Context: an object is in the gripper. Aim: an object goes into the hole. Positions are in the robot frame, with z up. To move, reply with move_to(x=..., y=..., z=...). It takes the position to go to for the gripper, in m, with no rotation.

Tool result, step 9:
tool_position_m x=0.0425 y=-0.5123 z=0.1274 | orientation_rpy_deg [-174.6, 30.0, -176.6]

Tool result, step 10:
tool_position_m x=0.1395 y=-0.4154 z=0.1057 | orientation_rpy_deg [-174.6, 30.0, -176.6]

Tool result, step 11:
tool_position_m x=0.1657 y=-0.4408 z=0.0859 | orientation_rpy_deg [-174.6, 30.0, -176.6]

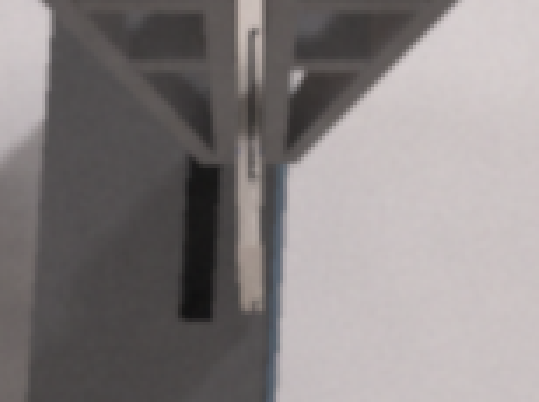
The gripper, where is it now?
x=0.1657 y=-0.4408 z=0.0859
